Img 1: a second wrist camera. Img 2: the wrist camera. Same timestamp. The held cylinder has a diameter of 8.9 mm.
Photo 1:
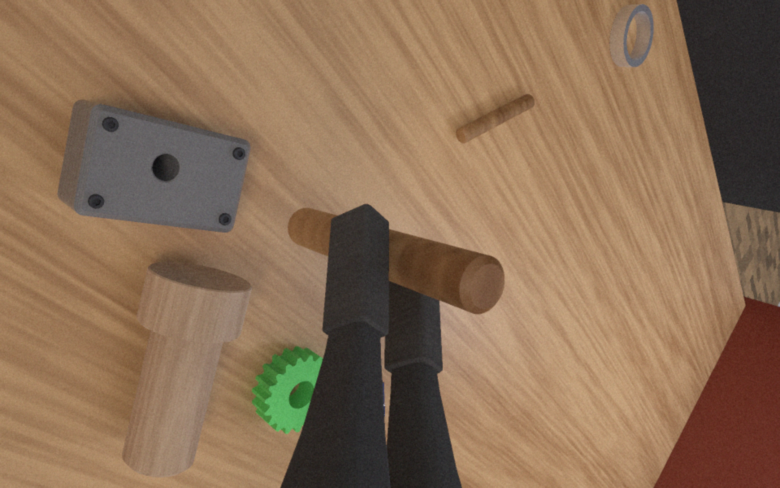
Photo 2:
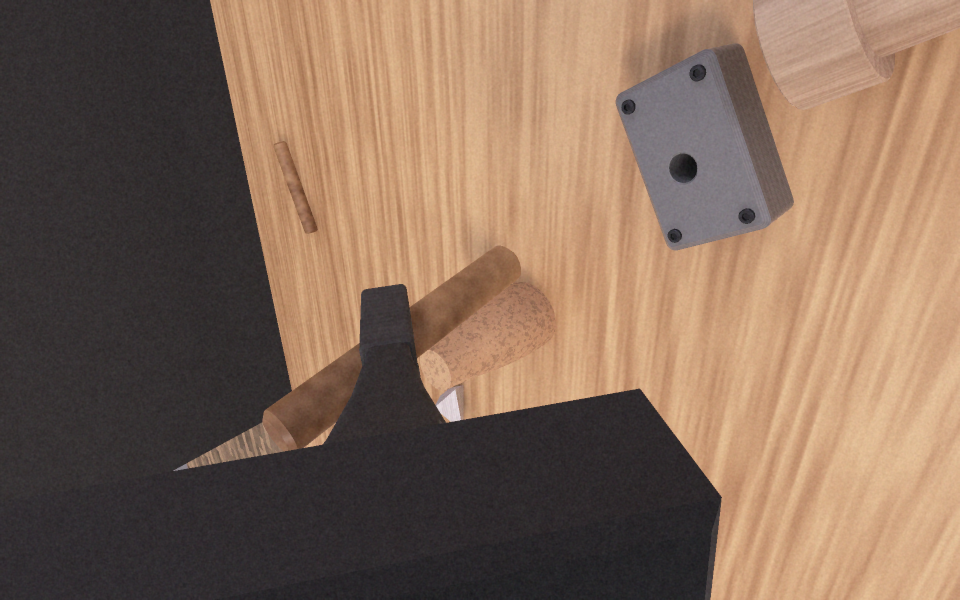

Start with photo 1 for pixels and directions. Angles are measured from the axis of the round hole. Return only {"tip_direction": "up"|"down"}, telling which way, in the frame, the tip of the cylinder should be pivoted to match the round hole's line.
{"tip_direction": "up"}
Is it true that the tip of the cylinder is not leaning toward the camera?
Yes
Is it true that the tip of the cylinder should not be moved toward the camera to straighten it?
No
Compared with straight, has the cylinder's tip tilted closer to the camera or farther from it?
Farther from the camera.
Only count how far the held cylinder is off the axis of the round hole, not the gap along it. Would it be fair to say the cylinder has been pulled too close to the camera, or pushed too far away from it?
pulled
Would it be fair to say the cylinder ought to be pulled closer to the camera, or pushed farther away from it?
pushed
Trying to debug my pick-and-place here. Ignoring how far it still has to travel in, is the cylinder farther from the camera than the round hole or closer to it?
Closer
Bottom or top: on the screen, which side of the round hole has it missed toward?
bottom
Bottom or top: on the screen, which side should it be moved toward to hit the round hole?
top
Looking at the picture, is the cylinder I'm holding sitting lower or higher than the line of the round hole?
lower
